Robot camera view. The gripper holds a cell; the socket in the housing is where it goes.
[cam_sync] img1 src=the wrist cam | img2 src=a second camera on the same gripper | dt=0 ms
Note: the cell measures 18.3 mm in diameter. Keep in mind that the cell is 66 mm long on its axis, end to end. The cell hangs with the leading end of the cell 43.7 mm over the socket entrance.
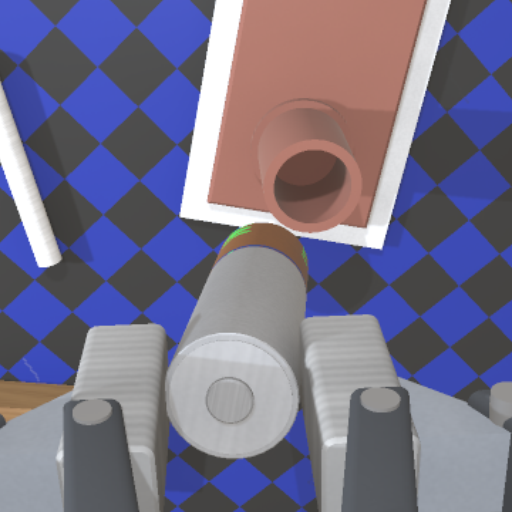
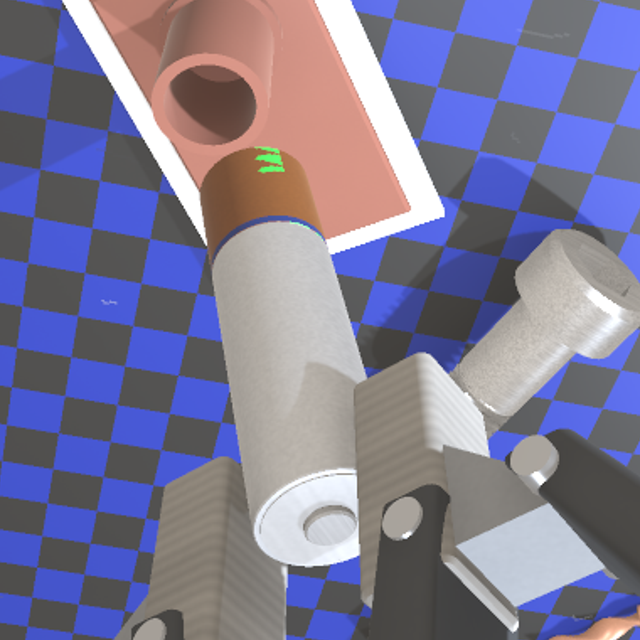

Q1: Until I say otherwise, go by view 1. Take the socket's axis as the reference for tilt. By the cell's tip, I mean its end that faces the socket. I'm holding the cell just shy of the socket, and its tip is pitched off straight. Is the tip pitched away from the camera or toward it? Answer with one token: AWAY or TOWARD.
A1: AWAY

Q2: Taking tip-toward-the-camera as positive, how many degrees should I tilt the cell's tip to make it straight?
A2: 10 degrees

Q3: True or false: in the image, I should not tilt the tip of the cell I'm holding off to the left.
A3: False

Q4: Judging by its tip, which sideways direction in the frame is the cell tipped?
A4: Right
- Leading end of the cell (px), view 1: x=262, y=266
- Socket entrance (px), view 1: x=312, y=187
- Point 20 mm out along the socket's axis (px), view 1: x=321, y=217
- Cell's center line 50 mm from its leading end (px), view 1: x=240, y=357
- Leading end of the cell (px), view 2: x=254, y=190
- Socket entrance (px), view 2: x=210, y=105
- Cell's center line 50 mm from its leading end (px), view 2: x=306, y=422
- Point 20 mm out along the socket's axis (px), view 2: x=201, y=158
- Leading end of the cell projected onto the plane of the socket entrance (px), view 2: x=265, y=68
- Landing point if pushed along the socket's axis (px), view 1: x=253, y=191

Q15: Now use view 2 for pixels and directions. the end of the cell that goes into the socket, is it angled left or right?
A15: left

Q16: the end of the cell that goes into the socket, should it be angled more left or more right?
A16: right
